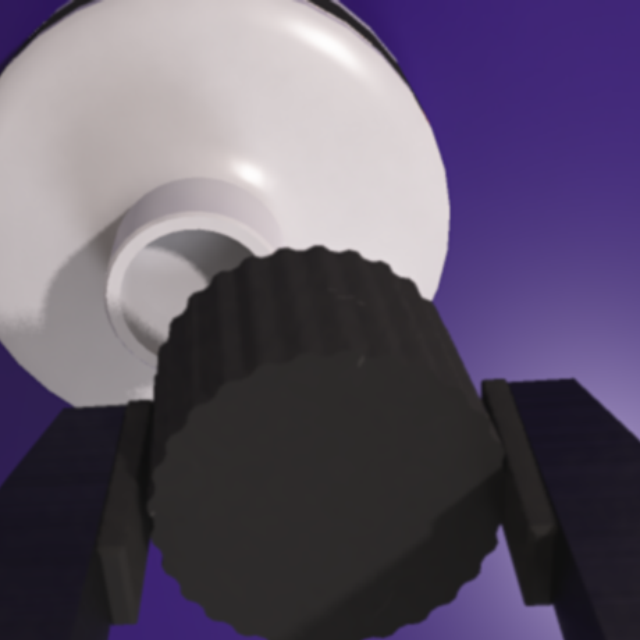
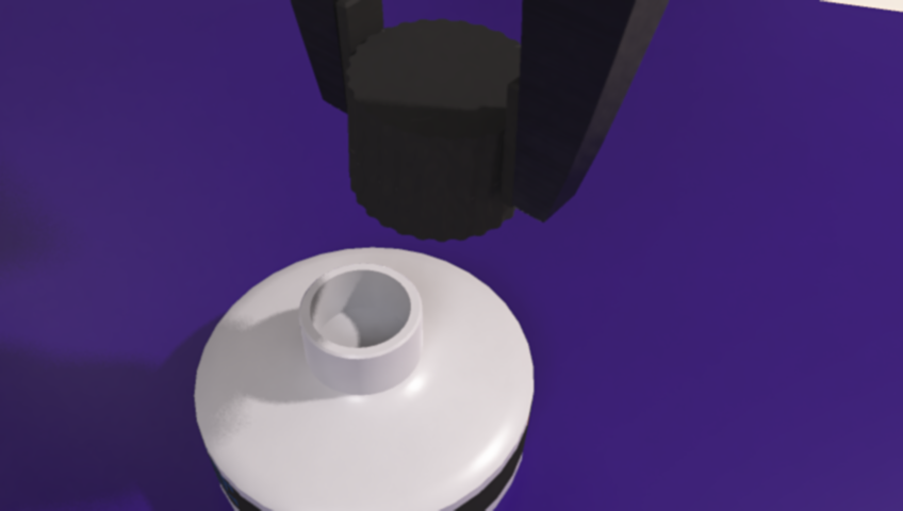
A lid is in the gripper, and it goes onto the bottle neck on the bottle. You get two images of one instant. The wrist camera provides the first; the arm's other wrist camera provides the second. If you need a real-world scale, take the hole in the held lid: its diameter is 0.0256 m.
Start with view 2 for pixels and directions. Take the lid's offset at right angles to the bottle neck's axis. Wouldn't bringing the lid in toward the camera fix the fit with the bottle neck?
No
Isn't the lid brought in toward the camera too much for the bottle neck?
Yes
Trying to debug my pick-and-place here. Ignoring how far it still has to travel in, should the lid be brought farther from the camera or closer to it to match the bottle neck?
Farther
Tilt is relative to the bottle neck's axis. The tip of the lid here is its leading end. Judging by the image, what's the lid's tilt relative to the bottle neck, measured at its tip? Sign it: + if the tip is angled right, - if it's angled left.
-3°
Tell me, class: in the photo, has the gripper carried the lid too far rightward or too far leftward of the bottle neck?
It has carried it too far rightward.
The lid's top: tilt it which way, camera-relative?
Away from the camera.
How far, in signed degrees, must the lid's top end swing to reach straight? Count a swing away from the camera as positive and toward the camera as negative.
+2°
